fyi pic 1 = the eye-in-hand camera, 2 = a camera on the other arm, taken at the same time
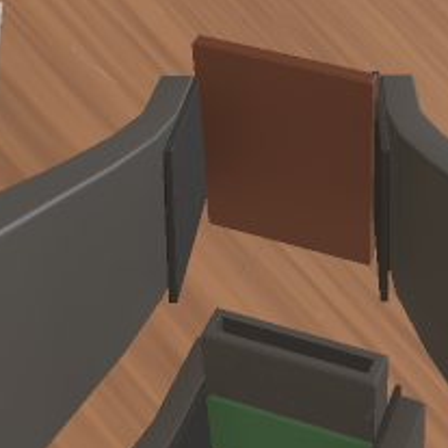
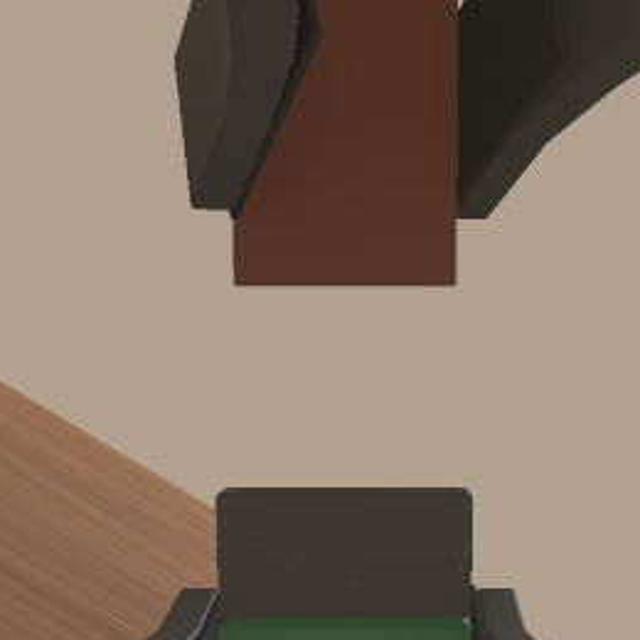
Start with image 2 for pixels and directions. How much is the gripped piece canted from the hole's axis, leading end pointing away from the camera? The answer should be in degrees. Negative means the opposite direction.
0
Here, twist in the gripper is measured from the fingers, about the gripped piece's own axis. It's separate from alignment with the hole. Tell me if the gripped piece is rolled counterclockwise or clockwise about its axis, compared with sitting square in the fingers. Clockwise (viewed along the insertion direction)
clockwise
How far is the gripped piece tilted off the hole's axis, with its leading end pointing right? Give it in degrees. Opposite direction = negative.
0
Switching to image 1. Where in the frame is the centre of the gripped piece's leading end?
(290, 240)
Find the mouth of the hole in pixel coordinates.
(293, 344)
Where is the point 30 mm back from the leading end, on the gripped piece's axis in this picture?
(283, 70)
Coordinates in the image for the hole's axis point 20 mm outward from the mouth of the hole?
(289, 250)
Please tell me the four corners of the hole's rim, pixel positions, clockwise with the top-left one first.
(222, 316), (374, 359), (368, 373), (214, 329)
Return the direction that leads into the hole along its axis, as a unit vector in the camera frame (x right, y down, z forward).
[-0.01, 0.80, 0.60]
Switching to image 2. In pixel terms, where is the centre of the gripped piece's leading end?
(345, 286)
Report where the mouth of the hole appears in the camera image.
(345, 490)
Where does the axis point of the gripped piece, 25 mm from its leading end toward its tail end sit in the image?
(343, 43)
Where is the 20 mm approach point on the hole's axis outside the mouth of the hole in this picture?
(343, 306)
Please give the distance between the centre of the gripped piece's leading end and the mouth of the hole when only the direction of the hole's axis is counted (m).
0.0221 m
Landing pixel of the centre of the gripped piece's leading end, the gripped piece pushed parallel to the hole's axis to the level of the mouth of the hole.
(346, 490)
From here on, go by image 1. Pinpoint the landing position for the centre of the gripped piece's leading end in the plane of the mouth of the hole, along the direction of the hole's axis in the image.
(294, 344)
